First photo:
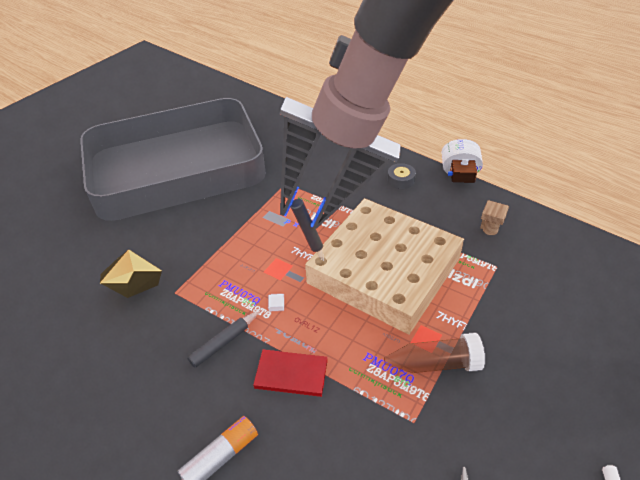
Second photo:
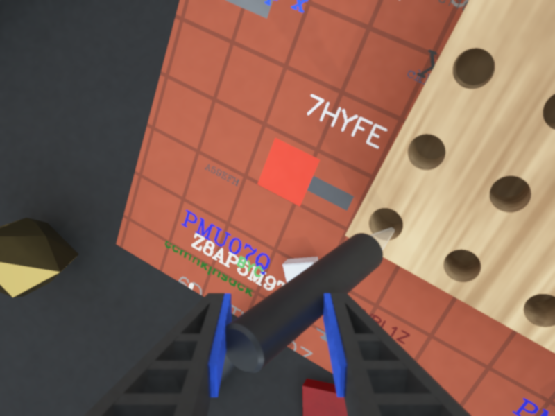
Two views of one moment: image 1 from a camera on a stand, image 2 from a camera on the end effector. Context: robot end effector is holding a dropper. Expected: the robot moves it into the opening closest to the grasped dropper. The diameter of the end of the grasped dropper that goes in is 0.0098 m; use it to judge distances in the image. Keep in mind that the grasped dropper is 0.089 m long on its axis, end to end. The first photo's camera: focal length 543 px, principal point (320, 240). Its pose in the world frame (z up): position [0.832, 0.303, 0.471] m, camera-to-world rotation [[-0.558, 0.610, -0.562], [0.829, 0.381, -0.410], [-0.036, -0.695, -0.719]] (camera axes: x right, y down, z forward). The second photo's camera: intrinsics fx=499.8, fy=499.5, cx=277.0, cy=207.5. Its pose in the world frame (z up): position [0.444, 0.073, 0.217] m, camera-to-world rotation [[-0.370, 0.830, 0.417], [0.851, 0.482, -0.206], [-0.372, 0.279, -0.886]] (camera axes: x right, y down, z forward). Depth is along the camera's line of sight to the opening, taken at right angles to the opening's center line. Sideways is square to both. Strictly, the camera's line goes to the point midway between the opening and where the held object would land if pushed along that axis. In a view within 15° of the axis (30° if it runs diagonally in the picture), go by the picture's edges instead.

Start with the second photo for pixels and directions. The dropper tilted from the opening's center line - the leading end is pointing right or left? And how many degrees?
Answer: Right, 12°
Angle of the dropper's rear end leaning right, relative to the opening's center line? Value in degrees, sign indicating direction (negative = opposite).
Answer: -12
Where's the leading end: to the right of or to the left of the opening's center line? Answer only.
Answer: Right
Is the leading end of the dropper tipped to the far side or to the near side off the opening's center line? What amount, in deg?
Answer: Near side, 9°
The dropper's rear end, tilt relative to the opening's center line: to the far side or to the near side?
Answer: Far side
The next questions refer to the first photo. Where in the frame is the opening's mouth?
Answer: (320, 261)
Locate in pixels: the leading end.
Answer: (323, 260)
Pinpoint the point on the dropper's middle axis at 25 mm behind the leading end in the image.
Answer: (316, 245)
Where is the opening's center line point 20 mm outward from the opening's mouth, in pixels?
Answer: (320, 248)
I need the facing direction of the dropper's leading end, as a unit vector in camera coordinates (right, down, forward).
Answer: [0.30, 0.65, 0.70]
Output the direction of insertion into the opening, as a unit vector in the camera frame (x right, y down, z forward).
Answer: [0.04, 0.69, 0.72]
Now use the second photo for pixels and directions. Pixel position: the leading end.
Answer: (392, 230)
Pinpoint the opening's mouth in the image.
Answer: (385, 224)
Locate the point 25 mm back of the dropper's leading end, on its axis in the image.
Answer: (361, 254)
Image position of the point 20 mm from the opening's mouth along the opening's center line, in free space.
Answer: (375, 241)
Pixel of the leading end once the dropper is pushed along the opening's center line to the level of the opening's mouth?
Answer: (393, 227)
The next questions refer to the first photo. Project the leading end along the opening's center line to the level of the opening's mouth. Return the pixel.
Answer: (323, 262)
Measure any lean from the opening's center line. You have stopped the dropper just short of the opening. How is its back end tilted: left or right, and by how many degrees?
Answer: Left, 15°
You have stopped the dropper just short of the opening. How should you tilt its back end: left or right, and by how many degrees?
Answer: Right, 15°
